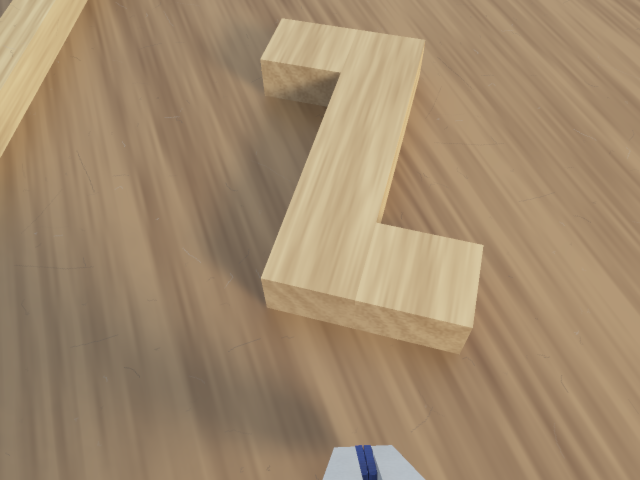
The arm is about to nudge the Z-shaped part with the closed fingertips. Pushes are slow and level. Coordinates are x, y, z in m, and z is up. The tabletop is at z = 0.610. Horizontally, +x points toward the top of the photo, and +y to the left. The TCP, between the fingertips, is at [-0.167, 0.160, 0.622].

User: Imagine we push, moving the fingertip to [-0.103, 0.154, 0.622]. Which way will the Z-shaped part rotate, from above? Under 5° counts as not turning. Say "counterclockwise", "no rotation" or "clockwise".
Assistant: no rotation

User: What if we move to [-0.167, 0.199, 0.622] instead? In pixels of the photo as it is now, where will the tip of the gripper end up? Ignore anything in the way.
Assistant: [216, 463]

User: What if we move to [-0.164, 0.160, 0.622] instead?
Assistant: [362, 453]

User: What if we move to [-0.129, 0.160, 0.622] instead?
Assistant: [357, 331]
